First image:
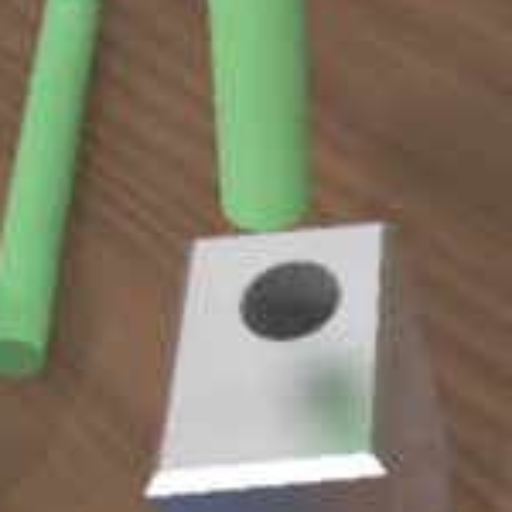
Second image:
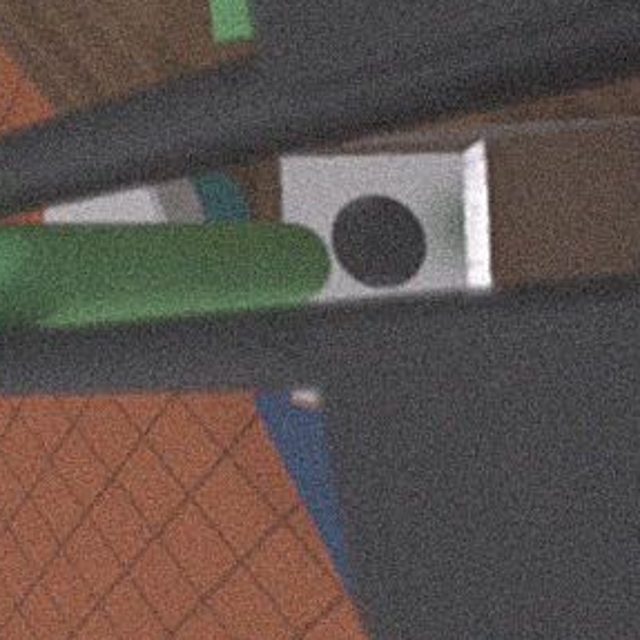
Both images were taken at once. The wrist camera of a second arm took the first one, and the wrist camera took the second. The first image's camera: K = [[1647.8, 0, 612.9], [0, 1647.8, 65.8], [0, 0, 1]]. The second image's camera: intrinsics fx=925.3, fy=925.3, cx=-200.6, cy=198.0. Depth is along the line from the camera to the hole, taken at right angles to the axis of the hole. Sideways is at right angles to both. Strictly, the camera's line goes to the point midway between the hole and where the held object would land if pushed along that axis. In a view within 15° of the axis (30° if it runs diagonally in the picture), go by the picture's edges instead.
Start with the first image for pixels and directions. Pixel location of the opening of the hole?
[290, 300]
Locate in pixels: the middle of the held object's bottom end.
[265, 202]
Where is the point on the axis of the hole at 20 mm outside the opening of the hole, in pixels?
[254, 186]
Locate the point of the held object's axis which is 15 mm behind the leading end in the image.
[260, 95]
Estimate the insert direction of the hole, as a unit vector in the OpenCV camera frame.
[0.06, 0.72, 0.69]
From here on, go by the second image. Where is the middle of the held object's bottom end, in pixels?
[290, 262]
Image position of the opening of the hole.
[376, 241]
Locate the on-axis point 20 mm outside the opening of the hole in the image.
[269, 262]
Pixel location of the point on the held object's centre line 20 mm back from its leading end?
[192, 267]
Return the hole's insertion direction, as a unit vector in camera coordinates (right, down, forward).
[0.89, -0.10, 0.44]
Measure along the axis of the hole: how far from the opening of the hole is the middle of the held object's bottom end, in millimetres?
17.5 mm
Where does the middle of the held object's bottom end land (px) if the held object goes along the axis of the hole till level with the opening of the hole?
[382, 244]
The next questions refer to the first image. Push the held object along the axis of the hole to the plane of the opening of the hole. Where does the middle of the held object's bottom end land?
[296, 301]
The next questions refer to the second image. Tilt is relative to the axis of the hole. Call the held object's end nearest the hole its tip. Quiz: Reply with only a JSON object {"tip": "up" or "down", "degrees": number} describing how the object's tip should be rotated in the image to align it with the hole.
{"tip": "up", "degrees": 4}
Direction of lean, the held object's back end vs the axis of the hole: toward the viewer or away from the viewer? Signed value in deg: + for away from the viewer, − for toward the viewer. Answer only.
-11
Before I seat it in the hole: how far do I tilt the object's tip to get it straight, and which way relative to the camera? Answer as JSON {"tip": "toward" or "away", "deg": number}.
{"tip": "toward", "deg": 11}
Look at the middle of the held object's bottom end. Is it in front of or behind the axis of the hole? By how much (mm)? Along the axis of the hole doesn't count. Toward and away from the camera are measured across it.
0.7 mm in front
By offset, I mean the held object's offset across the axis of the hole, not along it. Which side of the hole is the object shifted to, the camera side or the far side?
The camera side, 0.7 mm.
